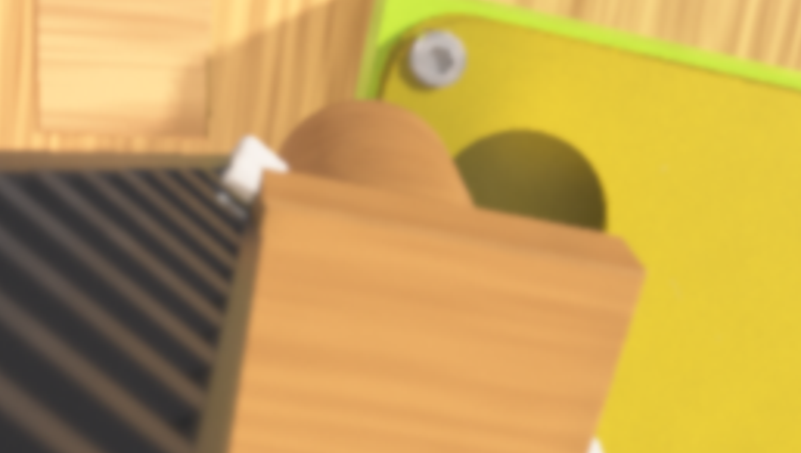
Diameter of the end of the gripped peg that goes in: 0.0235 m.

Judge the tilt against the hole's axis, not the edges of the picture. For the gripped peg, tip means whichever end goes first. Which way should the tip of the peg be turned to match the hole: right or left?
Right

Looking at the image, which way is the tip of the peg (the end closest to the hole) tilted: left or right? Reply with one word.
left

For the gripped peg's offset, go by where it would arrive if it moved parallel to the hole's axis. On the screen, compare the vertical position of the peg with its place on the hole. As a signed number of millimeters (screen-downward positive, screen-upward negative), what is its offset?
-4.5 mm

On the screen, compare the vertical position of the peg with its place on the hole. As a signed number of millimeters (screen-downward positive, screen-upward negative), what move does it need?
+4.5 mm

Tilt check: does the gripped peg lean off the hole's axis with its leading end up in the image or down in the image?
up

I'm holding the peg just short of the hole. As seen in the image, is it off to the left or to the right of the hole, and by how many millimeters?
To the left, 19.9 mm

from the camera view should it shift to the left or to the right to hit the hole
to the right

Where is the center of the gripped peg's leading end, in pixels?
[362, 190]

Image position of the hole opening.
[517, 220]

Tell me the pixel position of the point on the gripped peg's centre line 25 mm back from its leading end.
[378, 260]

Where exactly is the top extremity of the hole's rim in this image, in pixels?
[520, 128]

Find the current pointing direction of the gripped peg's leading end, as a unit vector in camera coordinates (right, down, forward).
[-0.10, -0.38, 0.92]

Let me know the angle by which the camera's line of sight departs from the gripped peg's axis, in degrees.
18

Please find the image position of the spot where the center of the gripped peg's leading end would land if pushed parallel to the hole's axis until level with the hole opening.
[362, 188]
